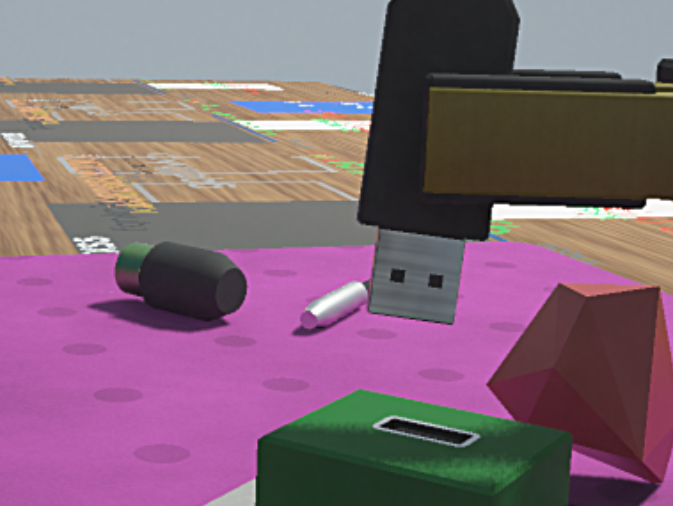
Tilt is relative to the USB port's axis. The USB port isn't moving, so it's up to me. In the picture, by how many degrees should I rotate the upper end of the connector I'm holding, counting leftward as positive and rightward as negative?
5°

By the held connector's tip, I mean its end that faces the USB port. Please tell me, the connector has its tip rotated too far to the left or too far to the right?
Too far to the left.

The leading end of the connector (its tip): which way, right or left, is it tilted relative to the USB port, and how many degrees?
Left, 5°

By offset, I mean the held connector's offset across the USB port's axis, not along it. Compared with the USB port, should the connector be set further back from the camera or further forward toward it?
Further forward

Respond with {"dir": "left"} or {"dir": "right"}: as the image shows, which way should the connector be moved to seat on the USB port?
{"dir": "right"}

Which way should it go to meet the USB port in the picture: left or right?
Right

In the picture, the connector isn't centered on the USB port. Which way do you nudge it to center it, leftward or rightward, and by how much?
Rightward, 3 mm

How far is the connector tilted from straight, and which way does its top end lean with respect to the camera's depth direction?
10 degrees, top end away from the camera
